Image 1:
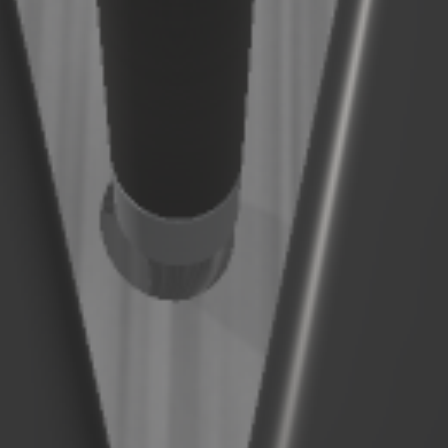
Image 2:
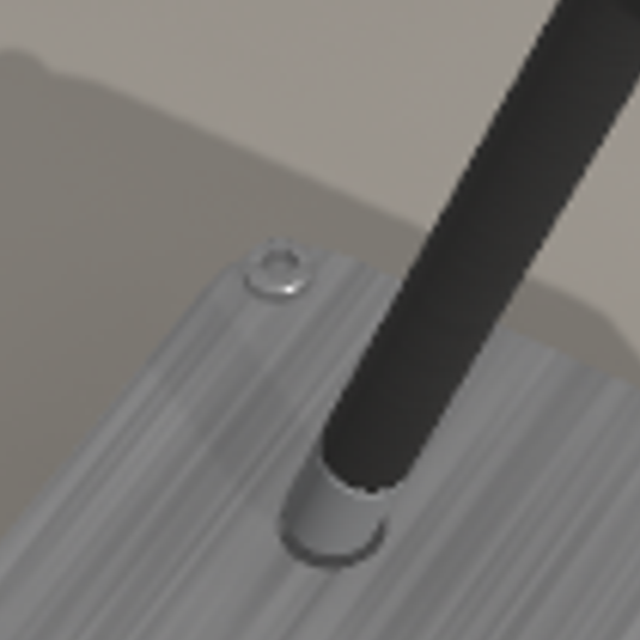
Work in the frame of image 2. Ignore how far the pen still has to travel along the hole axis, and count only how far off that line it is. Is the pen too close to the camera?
Yes.
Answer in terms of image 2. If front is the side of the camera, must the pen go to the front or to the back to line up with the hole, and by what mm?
To the back, 0.9 mm.
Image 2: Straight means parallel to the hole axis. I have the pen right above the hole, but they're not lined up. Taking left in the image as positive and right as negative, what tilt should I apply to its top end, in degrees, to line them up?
14.5°
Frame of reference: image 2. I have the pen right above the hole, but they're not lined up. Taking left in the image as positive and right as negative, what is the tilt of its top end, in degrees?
-14.5°
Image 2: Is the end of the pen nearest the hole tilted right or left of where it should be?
left
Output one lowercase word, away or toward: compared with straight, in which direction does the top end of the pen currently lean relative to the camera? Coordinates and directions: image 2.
toward
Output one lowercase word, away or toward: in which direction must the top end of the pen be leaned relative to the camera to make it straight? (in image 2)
away
